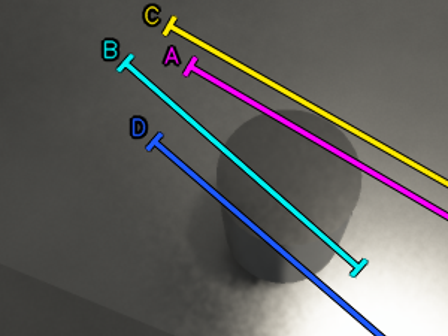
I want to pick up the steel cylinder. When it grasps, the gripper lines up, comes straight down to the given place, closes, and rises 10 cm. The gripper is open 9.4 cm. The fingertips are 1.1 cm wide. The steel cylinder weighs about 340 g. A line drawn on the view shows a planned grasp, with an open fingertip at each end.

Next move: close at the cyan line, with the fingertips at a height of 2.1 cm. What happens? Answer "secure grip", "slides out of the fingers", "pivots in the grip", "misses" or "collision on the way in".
secure grip
